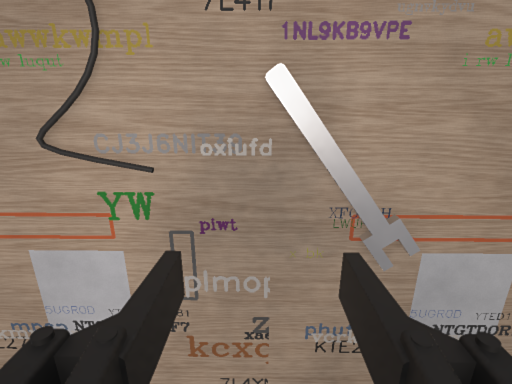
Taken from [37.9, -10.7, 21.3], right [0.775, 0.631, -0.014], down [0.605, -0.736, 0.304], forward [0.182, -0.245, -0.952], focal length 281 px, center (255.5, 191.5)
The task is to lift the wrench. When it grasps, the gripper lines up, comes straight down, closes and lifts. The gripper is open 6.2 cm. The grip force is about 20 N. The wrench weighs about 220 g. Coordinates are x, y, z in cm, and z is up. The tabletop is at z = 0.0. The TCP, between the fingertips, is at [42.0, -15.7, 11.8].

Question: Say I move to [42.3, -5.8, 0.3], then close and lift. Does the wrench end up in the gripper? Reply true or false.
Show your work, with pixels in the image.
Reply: Open fingertips: [308, 87] and [397, 87]
Their height above the table: 0.3 cm
Way in: a finger hits the wrench at [300, 102].
Answer: false

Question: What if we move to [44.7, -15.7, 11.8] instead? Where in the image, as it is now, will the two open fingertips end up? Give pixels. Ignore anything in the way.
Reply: [235, 309] and [387, 311]

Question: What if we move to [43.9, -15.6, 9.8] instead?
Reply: [226, 268] and [357, 270]
